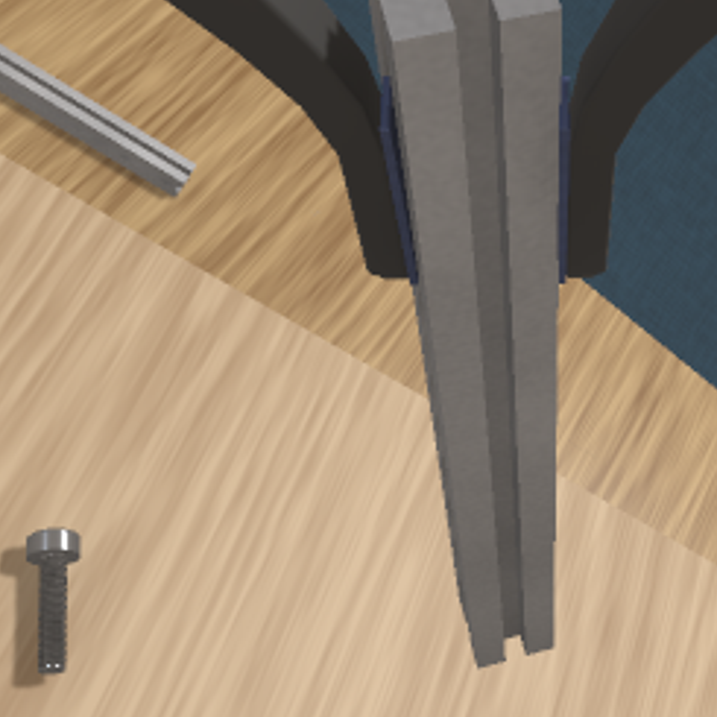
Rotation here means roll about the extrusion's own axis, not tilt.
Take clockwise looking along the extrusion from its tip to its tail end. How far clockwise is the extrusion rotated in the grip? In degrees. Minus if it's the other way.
14.8
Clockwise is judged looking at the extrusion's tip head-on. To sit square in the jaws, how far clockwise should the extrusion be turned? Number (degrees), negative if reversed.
-14.8
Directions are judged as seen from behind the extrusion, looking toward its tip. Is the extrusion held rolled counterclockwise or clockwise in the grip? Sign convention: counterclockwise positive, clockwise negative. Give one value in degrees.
14.8
